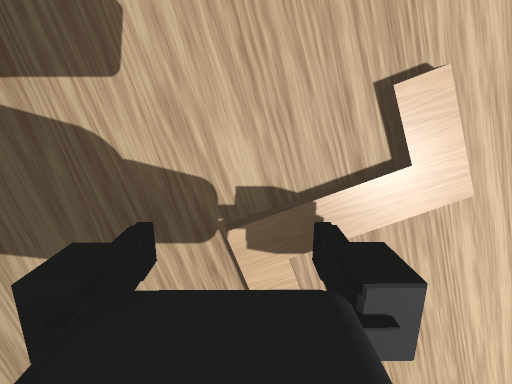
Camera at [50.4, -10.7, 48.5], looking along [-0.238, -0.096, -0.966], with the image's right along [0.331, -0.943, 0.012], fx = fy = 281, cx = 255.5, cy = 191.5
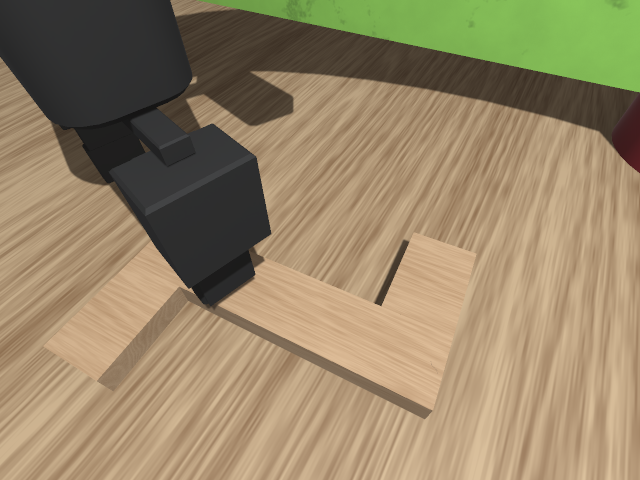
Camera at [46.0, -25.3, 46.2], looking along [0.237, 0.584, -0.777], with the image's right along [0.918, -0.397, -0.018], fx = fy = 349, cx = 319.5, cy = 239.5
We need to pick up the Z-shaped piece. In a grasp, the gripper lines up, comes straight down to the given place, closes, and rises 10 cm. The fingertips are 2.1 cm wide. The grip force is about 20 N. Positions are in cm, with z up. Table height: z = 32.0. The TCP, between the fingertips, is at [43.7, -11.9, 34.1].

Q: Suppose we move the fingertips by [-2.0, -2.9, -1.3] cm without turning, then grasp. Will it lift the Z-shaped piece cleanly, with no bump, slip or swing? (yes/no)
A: yes

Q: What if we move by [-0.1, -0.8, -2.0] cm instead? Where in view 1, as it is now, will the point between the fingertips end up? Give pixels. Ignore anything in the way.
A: [248, 233]

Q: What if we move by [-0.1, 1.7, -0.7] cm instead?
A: [207, 229]

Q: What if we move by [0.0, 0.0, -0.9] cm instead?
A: [235, 235]

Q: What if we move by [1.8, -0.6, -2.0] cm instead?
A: [254, 205]
